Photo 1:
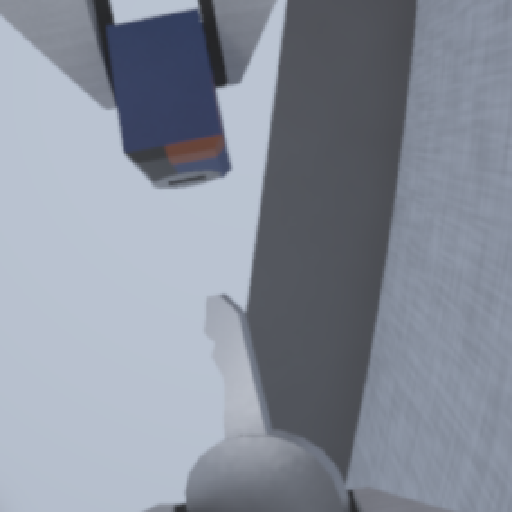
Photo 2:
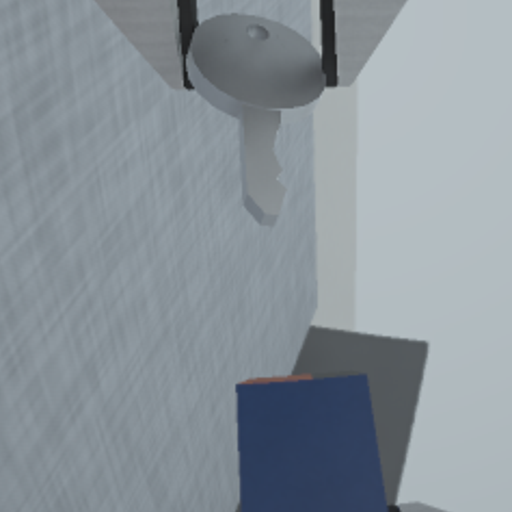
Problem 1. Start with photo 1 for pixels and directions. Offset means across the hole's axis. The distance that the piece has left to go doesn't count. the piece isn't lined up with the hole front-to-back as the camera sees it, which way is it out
forward, toward the camera

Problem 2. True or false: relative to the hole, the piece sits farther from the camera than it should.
False

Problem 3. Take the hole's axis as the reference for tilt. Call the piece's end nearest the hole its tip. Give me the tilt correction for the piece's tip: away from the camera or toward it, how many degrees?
Toward the camera, 2°

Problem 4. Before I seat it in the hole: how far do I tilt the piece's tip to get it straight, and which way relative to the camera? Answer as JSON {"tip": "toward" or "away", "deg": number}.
{"tip": "toward", "deg": 2}

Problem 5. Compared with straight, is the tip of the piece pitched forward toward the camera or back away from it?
The tip is pitched back away from the camera.

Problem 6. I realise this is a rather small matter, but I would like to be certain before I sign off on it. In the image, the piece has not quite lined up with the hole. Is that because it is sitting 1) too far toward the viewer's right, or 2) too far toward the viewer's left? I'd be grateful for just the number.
1

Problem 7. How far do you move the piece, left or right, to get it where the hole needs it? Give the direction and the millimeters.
1 mm left

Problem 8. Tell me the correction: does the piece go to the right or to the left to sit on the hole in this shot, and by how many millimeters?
To the left, 1 millimeter
